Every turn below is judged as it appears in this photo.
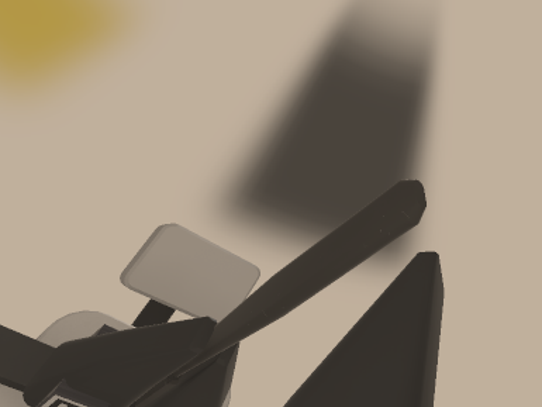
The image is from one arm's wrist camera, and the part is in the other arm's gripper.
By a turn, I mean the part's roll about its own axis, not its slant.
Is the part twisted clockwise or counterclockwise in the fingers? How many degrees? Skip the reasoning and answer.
Counterclockwise, 18°
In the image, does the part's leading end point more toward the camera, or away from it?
Toward
